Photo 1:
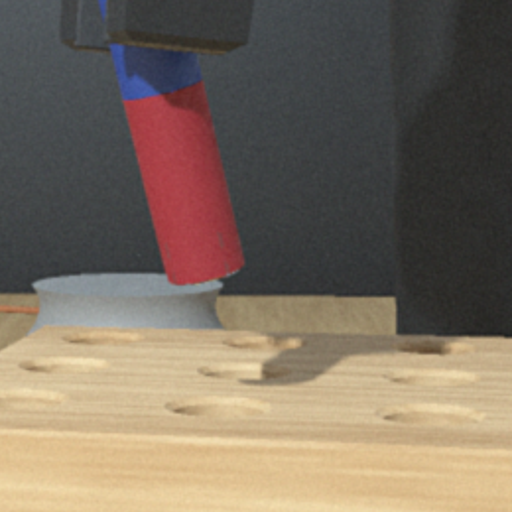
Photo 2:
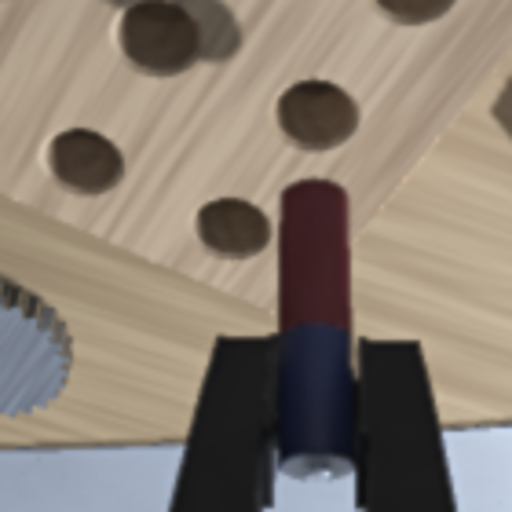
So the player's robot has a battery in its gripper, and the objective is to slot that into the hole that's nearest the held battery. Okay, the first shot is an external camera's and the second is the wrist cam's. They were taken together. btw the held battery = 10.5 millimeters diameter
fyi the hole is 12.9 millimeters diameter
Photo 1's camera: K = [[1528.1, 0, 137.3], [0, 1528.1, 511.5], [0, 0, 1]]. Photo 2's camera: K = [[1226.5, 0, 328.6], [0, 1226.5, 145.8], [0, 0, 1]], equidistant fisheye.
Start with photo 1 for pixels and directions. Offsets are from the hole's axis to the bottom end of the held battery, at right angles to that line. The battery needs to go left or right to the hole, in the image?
Right
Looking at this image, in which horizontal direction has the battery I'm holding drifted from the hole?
To the left.
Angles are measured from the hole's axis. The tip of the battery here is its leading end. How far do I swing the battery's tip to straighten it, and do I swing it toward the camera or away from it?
7°, toward the camera
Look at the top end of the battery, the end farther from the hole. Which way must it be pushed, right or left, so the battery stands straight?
Right
